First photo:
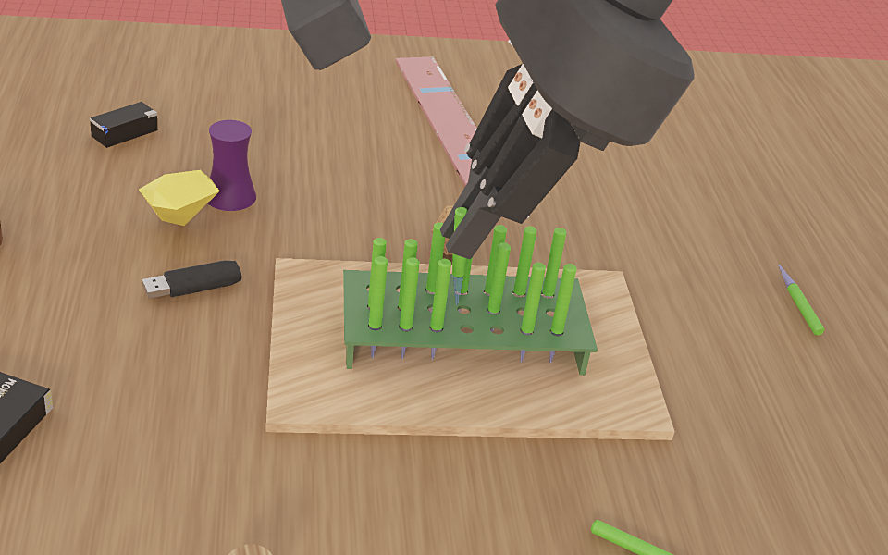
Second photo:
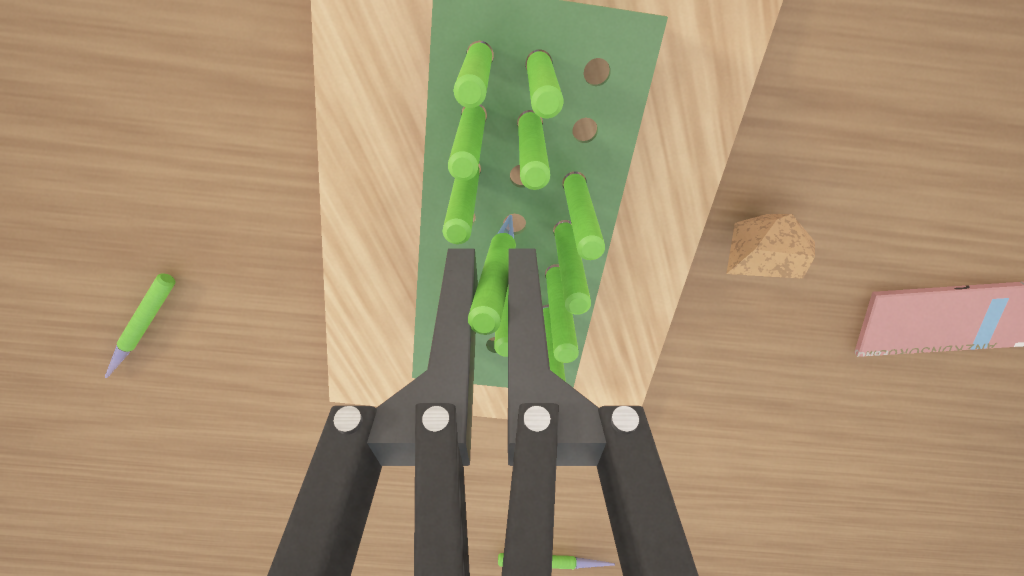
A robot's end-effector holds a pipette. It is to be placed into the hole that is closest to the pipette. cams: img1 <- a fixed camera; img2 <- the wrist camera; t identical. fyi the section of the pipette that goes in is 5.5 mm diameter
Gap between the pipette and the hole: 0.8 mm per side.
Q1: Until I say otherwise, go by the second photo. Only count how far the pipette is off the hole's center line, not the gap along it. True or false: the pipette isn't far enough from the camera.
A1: True

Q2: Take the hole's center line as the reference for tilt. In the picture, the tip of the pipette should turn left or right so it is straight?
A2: left

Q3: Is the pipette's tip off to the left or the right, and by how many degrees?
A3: The right, 5°

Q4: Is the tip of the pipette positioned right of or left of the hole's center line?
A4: Left

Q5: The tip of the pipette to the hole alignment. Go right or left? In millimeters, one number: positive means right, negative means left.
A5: +1.2

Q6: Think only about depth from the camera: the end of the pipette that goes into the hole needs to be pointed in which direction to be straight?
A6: Toward the camera

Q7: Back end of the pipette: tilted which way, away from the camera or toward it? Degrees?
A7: Toward the camera, 5°
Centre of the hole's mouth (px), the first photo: x=464, y=309
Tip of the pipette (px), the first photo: x=456, y=304
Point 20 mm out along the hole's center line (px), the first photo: x=468, y=278
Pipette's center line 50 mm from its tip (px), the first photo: x=460, y=229
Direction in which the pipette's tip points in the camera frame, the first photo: [-0.03, 0.74, 0.67]
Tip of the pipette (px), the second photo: x=510, y=216
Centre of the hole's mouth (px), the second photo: x=514, y=224
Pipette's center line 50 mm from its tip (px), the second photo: x=490, y=294
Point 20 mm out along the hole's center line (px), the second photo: x=514, y=255
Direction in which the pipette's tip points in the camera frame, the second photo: [0.08, -0.44, 0.89]
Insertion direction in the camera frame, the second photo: [0.00, -0.53, 0.85]
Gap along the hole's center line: 4.6 mm
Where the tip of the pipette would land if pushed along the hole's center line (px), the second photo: x=510, y=210
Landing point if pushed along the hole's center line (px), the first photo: x=455, y=311

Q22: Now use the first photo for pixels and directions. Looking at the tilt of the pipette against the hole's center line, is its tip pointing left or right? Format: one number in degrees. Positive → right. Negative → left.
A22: +4
